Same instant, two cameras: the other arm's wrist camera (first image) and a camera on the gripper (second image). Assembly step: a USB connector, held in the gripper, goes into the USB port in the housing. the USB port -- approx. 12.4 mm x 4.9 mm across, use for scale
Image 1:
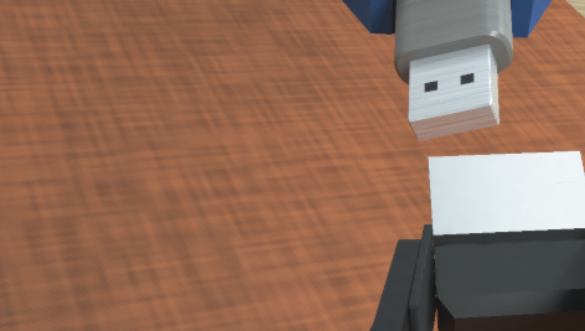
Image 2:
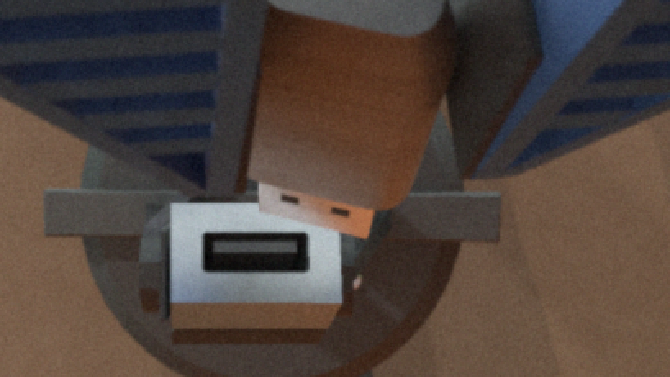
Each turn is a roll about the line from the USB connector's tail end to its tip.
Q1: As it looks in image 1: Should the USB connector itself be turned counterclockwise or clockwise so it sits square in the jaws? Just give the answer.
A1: clockwise
